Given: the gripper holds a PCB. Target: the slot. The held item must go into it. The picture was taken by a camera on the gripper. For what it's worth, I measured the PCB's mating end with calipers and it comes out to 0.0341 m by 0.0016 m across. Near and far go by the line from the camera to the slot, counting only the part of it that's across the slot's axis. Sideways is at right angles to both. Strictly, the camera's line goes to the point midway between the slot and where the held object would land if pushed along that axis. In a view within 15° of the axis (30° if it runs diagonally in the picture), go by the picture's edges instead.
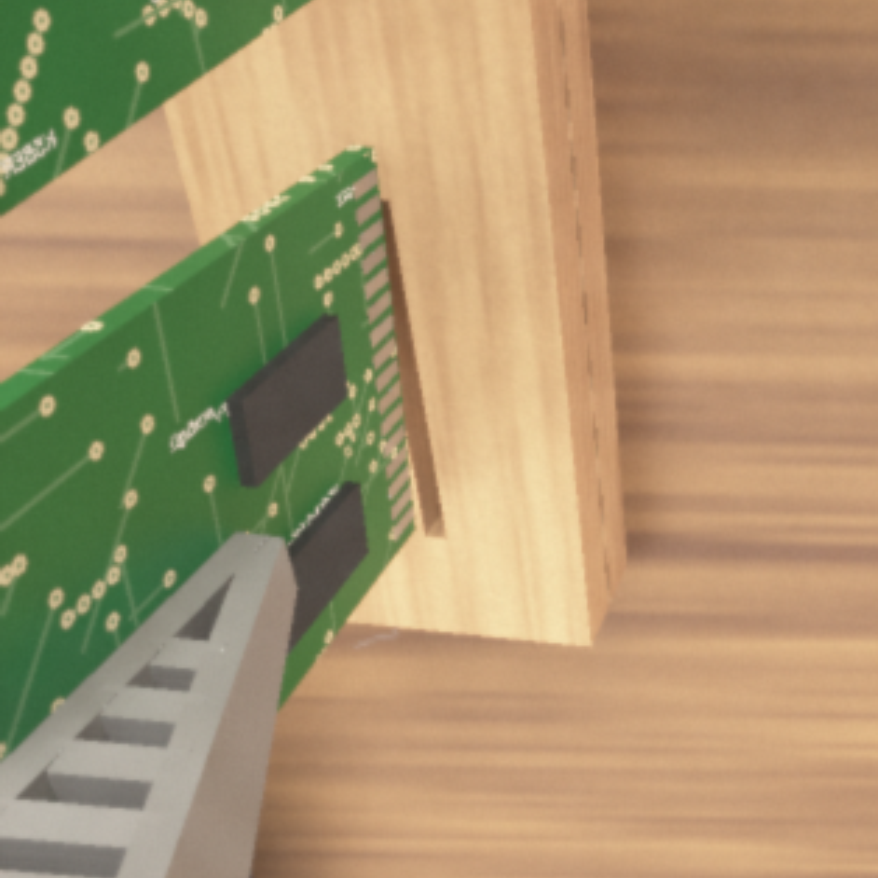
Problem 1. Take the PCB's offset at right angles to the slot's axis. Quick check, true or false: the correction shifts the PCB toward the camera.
False
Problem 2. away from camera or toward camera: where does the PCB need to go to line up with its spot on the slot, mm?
away from camera, 3.9 mm
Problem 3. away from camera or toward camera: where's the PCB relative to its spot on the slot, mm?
toward camera, 3.9 mm
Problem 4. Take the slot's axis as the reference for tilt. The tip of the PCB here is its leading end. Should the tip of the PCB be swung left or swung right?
It should be swung left.
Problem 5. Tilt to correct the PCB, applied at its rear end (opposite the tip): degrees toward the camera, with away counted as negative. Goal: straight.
-6°
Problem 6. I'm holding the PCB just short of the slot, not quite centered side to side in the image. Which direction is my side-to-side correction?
Rightward.
